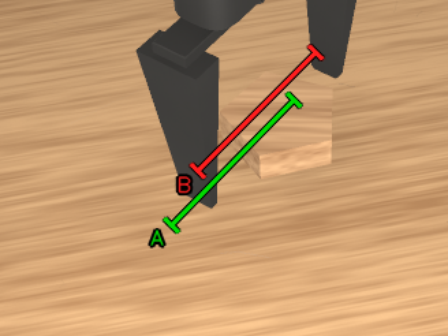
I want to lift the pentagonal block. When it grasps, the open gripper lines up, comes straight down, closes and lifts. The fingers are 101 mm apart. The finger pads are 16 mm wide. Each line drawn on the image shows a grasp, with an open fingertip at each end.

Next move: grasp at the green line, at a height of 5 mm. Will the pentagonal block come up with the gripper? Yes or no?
No
